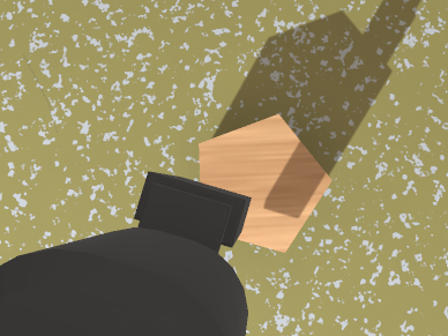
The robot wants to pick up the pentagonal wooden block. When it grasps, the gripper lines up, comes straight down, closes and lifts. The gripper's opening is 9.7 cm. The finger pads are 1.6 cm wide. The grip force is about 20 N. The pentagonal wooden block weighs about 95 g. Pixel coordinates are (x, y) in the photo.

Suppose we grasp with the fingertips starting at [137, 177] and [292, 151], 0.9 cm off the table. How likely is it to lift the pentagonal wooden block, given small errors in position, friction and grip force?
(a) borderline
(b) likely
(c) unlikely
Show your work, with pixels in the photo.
Way in: a finger hits the pentagonal wooden block at [305, 162].
Answer: c
